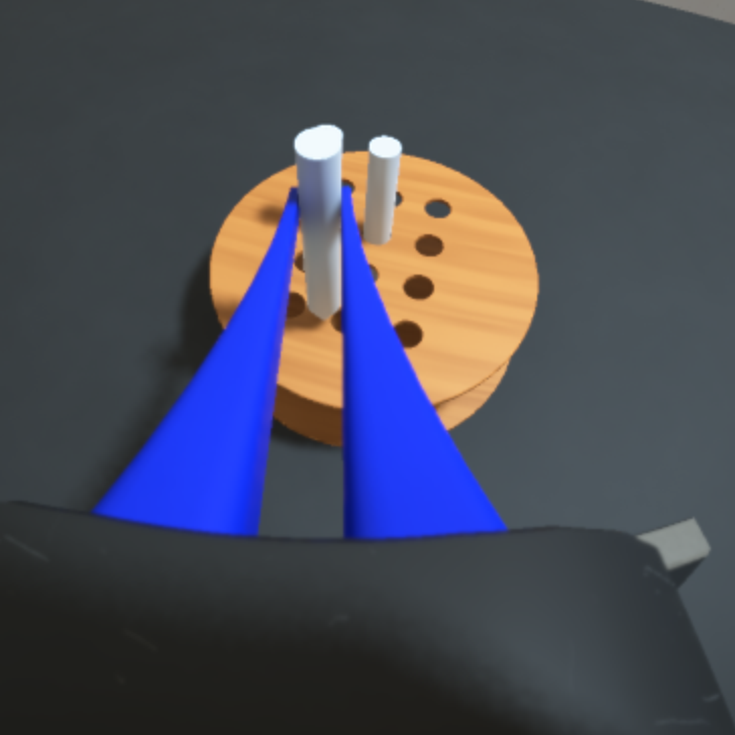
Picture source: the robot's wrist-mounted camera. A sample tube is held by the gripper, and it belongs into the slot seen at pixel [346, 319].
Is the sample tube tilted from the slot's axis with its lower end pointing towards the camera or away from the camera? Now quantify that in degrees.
Away, 3°

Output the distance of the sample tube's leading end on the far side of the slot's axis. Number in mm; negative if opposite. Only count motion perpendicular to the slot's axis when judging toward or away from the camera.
1.0

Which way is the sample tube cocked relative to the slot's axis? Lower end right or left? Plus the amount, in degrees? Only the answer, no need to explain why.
Right, 1°
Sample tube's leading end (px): x=324, y=316
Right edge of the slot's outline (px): x=363, y=320
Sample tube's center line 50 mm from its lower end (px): x=320, y=227
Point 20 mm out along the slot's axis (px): x=348, y=287
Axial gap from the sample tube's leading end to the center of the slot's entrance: 0.2 mm
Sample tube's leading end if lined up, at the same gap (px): x=347, y=319
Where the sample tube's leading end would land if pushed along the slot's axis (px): x=324, y=316
